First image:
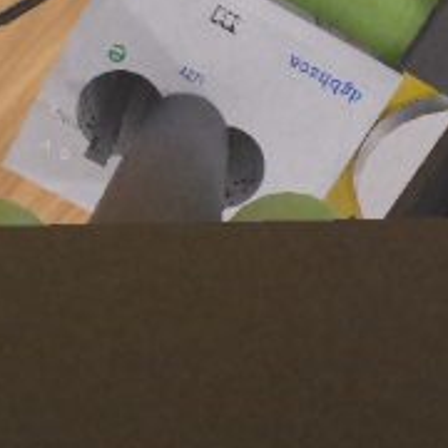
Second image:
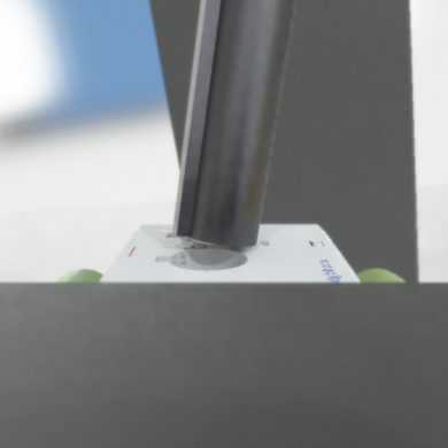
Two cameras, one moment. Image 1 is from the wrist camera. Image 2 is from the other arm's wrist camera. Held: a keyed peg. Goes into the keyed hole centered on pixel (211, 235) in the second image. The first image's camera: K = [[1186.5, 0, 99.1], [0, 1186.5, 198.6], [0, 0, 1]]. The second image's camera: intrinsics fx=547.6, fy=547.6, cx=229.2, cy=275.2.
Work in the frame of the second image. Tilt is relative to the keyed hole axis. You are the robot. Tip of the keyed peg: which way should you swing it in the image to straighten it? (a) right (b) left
a
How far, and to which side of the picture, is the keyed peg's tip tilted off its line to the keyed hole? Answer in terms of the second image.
9° to the left
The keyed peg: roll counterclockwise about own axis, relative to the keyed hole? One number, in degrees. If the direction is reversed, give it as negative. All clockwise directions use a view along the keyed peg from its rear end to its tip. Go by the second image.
18
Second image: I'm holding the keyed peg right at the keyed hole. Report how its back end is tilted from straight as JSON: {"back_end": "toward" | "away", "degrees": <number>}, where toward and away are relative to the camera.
{"back_end": "away", "degrees": 4}
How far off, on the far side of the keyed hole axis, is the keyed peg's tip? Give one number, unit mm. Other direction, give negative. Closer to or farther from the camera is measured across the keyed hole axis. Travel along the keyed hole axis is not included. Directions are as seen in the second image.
-11
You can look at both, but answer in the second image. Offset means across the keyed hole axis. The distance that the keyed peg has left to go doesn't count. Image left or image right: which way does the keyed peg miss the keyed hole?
Image right
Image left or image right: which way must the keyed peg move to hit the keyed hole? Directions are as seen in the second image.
Image left
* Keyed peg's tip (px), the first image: (183, 137)
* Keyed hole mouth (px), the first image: (120, 113)
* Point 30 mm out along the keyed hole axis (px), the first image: (97, 180)
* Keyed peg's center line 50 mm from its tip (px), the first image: (163, 207)
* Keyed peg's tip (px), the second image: (220, 238)
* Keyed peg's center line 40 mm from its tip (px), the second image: (252, 21)
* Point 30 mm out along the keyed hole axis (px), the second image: (209, 89)
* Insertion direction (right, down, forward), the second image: [0.00, 0.95, 0.31]
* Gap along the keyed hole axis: 2 mm
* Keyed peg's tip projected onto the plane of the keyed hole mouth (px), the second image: (220, 247)
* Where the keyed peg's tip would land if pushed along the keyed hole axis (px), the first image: (184, 133)
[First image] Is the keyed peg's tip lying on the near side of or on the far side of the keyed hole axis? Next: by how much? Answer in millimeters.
0 mm
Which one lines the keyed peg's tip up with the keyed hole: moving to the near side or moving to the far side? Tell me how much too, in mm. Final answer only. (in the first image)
0 mm
